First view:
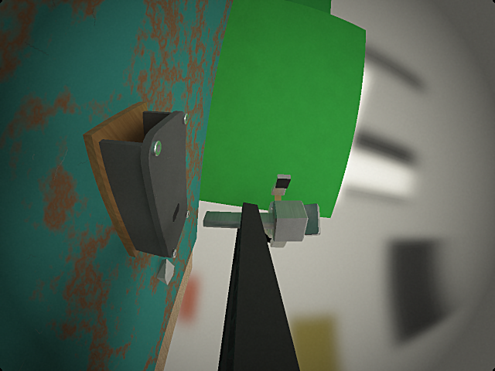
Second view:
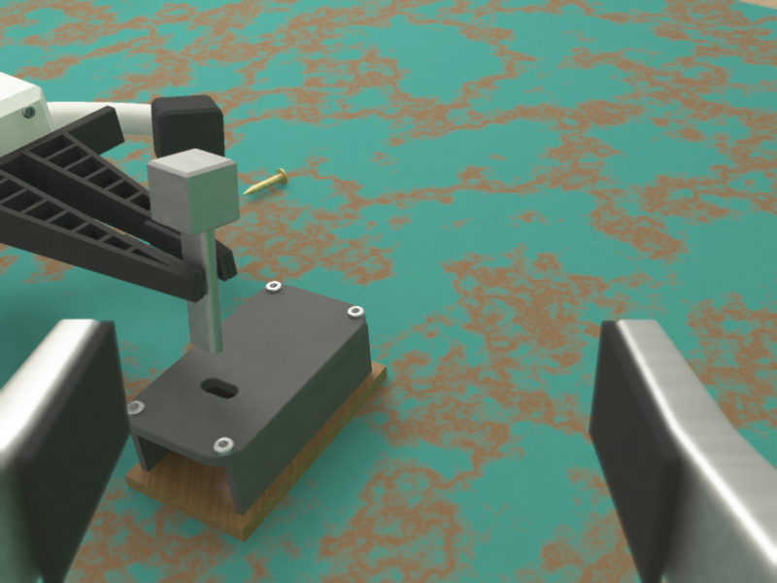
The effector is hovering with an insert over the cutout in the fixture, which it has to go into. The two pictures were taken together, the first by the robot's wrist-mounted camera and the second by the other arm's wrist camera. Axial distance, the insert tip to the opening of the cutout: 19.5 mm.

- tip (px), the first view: [205, 218]
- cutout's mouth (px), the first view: [176, 212]
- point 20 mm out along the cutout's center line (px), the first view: [206, 217]
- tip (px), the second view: [206, 345]
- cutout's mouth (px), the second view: [219, 387]
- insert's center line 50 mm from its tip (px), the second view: [194, 200]
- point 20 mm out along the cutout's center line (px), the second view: [208, 341]
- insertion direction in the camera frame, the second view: [0.06, 0.82, 0.58]
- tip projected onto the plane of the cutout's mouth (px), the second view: [217, 390]
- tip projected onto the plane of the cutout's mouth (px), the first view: [176, 213]

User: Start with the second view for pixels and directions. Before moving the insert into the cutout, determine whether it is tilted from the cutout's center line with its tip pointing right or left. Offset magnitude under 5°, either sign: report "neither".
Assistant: left

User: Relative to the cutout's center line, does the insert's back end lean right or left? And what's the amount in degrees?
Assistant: right, 7°

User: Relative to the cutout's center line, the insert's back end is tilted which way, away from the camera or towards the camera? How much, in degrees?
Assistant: away, 8°

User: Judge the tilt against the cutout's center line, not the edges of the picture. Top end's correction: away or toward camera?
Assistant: toward

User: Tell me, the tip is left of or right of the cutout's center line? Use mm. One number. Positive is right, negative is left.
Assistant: -0.9

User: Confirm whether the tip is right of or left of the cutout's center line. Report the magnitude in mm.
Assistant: left, 0.9 mm

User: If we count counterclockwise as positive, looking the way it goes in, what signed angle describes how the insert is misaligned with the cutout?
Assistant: -9°

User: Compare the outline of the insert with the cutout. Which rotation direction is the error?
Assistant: Clockwise

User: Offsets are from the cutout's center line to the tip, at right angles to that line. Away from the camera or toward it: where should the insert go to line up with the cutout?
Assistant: Away from it

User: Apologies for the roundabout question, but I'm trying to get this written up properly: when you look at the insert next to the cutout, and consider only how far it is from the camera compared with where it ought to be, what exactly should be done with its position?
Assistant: Move it farther from the camera

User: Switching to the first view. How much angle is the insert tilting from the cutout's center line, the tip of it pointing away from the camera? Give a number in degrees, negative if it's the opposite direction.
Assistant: 8

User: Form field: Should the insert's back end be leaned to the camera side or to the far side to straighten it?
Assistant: The back end should be leaned 8° to the far side.
